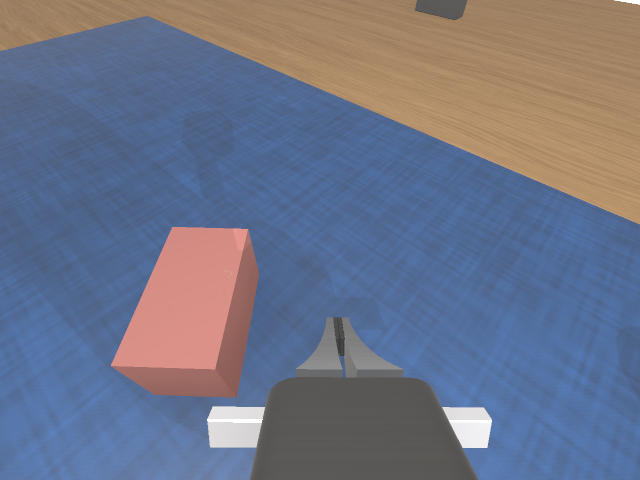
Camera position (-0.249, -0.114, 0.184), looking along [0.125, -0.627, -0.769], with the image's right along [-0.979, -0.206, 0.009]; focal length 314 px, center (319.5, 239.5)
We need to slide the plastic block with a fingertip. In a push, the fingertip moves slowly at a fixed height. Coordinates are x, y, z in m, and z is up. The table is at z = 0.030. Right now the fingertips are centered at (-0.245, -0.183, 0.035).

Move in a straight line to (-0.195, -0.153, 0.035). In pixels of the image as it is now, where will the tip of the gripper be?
(220, 363)

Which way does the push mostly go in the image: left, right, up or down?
left

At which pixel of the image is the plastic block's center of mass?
(203, 308)

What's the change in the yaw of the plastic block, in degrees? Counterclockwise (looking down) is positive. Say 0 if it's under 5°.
-23

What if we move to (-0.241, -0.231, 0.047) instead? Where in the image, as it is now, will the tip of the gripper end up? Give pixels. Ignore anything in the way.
(347, 236)

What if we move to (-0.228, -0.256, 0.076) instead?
(334, 166)

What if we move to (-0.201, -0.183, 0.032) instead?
(255, 311)
